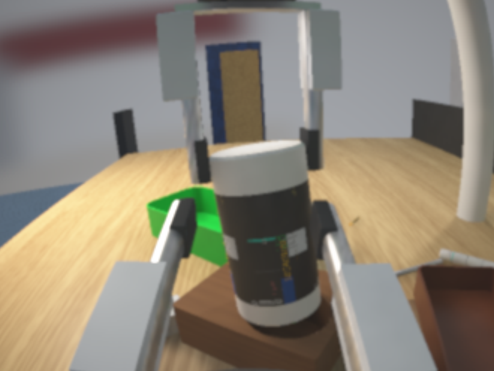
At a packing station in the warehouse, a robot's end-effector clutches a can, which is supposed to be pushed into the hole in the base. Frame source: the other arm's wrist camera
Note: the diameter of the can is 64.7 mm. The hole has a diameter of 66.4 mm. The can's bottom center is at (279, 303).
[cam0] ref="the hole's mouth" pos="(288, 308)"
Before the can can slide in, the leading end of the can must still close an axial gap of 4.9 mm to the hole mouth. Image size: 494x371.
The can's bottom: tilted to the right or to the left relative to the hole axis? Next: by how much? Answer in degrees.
right, 5°
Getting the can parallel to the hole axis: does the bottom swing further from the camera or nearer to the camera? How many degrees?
further, 4°
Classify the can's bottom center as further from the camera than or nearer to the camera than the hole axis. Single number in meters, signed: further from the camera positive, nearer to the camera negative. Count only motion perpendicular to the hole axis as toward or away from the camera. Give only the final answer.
+0.0016
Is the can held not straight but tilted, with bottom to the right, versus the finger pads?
yes
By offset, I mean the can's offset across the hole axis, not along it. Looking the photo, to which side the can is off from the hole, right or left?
Left
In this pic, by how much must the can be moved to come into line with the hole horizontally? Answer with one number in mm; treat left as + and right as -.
-7.1 mm
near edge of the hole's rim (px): (290, 337)
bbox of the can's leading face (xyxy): [241, 283, 318, 326]
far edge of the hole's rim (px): (287, 285)
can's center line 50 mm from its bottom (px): (270, 244)
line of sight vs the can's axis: 58°
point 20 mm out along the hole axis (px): (288, 287)
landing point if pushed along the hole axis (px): (279, 308)
